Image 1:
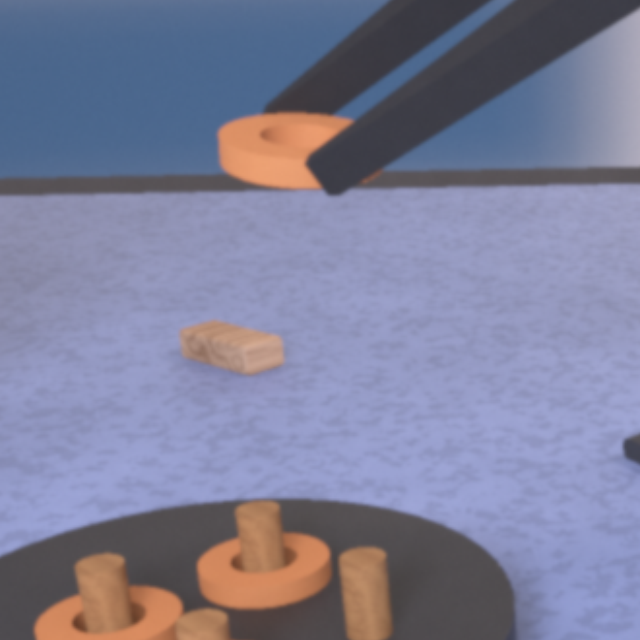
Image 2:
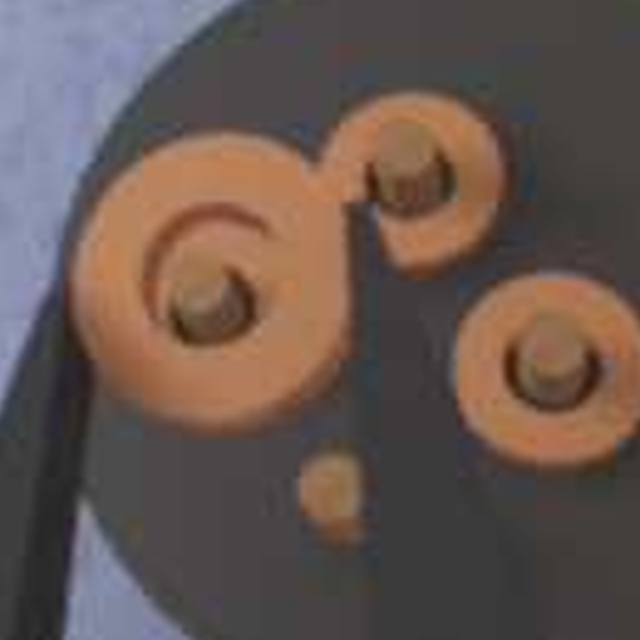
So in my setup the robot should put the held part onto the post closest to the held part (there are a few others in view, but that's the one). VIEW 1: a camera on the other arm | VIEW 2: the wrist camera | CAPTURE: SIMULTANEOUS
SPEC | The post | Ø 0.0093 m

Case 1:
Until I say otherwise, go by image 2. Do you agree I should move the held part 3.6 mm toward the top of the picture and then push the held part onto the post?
No. That move goes the wrong way. Swing the held part's top 8° to the right and 3° toward the top of the picture, pivoting on its leading end. Shift the held part 3.6 mm toward the bottom of the picture. Then slide it straight on.
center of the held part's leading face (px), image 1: [303, 164]
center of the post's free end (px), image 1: [362, 557]
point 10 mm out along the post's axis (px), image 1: [358, 511]
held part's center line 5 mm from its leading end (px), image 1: [302, 137]
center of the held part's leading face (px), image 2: [226, 287]
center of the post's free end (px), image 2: [331, 487]
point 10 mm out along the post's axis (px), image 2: [322, 472]
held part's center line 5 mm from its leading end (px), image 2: [210, 274]
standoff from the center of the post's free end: 78.4 mm
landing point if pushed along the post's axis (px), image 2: [327, 461]
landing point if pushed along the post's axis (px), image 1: [344, 560]
